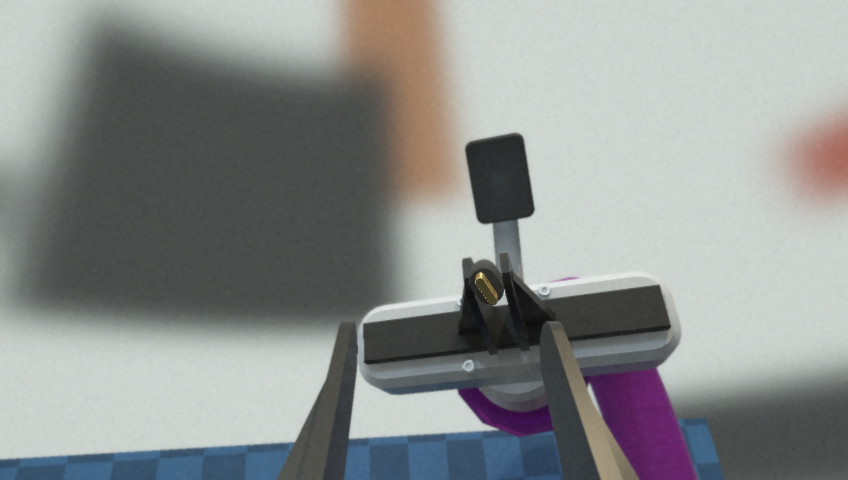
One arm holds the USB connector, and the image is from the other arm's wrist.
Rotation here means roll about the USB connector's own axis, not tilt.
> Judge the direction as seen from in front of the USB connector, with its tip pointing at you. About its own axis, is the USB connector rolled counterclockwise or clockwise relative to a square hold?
counterclockwise

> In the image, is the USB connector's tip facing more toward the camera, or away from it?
toward

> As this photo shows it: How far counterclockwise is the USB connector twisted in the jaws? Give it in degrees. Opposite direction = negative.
+24
